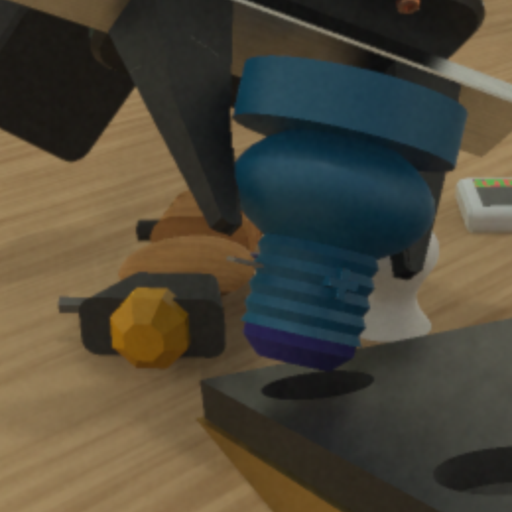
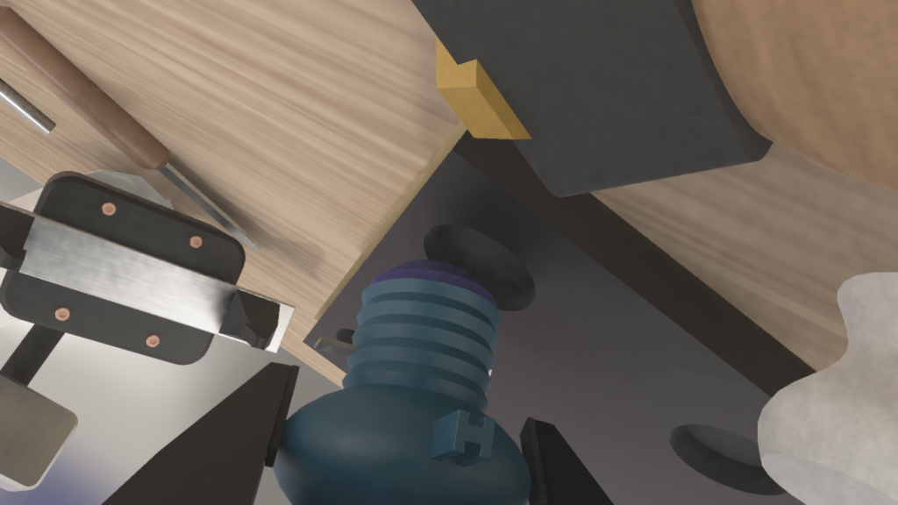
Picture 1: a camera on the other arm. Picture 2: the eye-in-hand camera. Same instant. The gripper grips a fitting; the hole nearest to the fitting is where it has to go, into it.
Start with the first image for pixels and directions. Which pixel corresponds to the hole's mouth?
(317, 384)

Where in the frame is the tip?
(294, 362)

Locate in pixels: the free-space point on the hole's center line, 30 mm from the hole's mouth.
(301, 242)

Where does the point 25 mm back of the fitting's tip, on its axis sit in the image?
(321, 243)

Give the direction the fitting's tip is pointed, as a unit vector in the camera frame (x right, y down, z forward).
[-0.22, 0.97, 0.03]

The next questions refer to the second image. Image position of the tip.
(436, 279)

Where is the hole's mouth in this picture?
(478, 269)

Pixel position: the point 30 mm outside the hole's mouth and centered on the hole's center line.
(393, 400)

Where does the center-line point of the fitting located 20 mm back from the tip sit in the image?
(417, 382)

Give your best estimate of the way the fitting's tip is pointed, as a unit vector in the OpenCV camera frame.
[0.15, -0.88, 0.45]

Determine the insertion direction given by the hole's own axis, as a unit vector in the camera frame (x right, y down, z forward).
[0.49, -0.72, 0.49]

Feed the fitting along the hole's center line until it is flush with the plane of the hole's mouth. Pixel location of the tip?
(451, 255)

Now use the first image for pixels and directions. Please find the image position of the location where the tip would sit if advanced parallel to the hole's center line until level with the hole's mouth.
(297, 391)

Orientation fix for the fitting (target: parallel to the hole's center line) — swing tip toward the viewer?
no

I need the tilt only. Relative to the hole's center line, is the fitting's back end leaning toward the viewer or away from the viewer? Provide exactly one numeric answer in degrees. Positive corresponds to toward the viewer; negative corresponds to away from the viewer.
-10

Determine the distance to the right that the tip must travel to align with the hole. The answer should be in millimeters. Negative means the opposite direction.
4.3

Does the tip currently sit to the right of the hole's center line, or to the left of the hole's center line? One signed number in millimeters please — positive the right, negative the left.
-4.3

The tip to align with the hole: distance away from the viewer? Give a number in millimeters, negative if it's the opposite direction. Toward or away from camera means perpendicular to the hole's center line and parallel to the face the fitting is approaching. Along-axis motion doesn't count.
3.7

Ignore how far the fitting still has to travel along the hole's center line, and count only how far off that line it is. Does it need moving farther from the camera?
Yes.

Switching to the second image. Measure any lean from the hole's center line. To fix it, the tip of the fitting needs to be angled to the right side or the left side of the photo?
It needs to be angled to the right side.

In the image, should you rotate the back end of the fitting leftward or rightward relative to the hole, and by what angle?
Leftward, 22°
